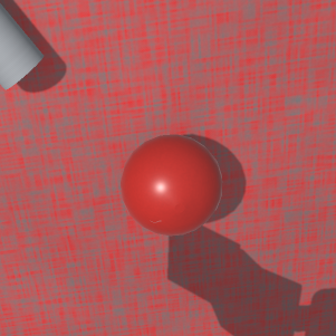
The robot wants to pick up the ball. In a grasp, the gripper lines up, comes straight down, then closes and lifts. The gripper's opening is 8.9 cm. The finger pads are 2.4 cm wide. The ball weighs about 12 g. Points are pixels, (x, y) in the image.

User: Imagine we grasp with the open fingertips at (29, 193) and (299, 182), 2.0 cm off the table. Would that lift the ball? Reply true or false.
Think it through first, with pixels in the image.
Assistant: Way in: clear.
The fingers overlap it by 1.4 cm from their tips.
Width at the pads: 3.2 cm
Once gripped, the pads press on it about 10° from head-on.
Weight: about 12 g
Center of mass: (170, 185), 0.0 cm horizontally from the middle of where it's gripped
The pads can hold that.
Answer: true
